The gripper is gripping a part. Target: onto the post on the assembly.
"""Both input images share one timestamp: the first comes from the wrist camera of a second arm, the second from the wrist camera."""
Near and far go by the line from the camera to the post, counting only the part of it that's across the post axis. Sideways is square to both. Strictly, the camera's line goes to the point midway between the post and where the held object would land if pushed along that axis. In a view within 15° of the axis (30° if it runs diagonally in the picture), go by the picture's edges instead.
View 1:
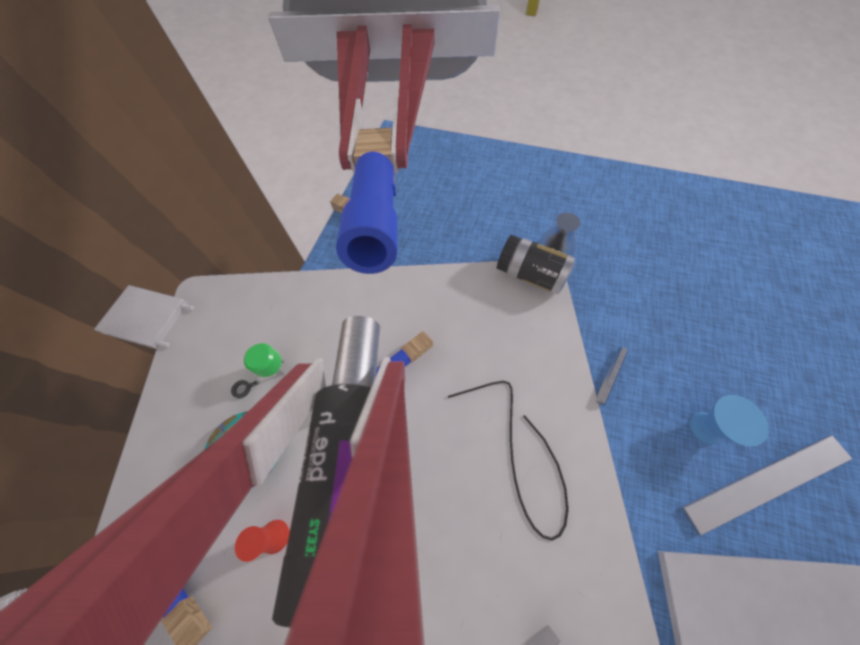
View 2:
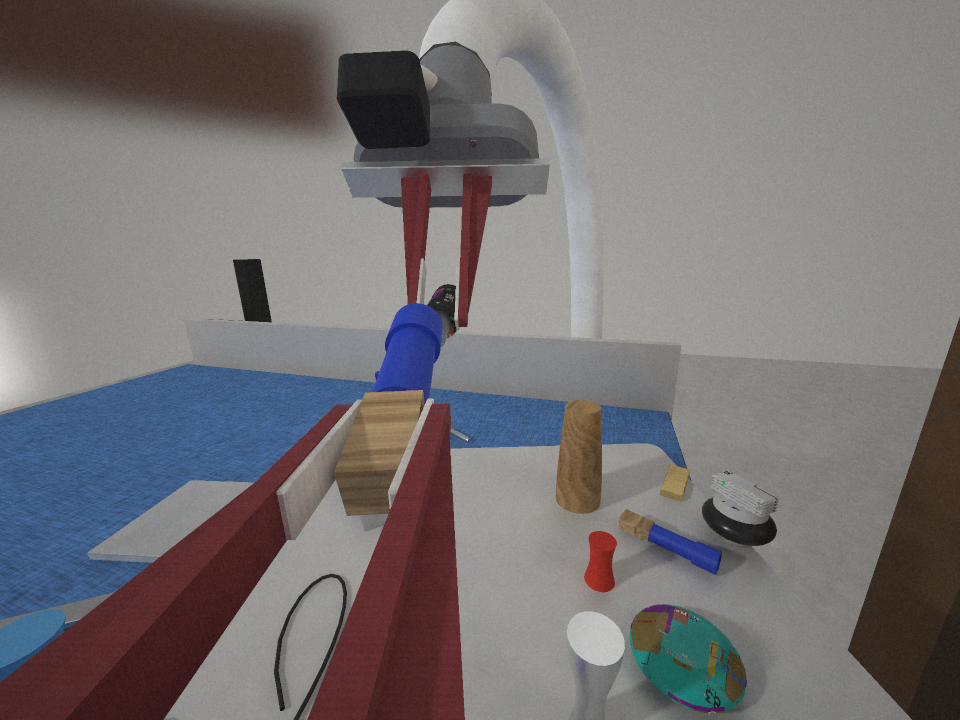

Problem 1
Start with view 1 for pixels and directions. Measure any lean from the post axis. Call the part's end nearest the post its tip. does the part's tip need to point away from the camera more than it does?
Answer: yes
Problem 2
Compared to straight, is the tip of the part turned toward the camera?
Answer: Yes
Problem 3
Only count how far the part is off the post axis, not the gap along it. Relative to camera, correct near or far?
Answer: Far
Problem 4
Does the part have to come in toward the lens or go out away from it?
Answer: out
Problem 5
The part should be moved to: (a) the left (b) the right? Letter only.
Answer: b
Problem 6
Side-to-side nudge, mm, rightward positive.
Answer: 1.3 mm
